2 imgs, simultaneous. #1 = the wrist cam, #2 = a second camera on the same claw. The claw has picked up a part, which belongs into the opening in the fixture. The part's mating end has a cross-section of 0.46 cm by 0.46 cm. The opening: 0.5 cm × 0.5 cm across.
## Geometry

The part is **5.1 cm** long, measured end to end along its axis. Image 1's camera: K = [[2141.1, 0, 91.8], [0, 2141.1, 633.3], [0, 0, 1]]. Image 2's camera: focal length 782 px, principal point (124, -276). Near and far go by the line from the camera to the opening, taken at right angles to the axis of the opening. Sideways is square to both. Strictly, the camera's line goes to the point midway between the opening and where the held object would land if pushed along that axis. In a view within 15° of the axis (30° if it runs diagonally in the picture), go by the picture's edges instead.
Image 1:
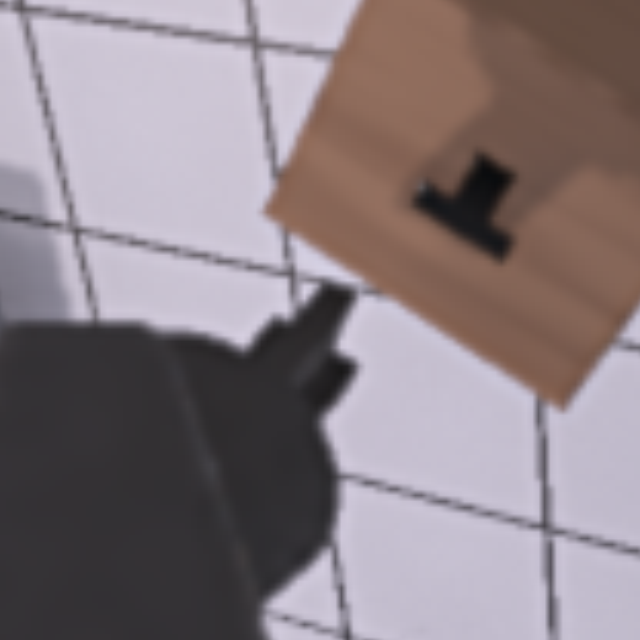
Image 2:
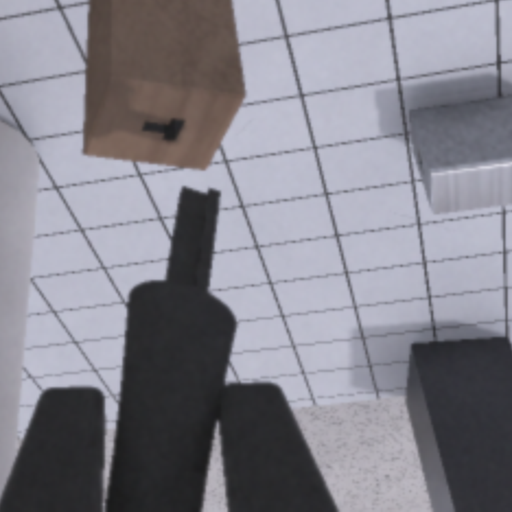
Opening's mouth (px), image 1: (476, 199)
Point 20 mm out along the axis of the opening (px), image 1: (256, 487)
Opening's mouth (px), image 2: (161, 128)
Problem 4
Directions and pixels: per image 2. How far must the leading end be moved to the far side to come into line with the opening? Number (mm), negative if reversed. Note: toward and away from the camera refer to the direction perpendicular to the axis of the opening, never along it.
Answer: -3.8
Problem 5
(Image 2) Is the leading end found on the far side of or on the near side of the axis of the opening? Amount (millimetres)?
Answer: 3.8 mm to the far side
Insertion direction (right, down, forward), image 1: [0.53, -0.67, 0.52]
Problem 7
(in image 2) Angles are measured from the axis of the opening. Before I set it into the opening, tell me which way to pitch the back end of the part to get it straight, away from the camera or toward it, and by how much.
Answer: Away from the camera by 4°
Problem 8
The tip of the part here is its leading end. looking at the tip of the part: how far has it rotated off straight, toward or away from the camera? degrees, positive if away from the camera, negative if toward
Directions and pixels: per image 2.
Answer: +4°
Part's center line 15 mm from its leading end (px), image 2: (178, 332)
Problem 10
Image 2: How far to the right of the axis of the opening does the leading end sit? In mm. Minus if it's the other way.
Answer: 4.1
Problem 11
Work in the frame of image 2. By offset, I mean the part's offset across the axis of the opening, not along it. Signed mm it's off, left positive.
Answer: -4.1 mm
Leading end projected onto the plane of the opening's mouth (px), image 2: (194, 143)
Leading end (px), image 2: (198, 194)
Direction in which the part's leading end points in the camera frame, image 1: [0.46, -0.54, 0.71]
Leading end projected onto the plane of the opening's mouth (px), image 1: (390, 242)
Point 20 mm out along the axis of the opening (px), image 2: (170, 309)
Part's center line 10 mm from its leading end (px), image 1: (232, 429)
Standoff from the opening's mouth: 6.4 mm
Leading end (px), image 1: (325, 324)
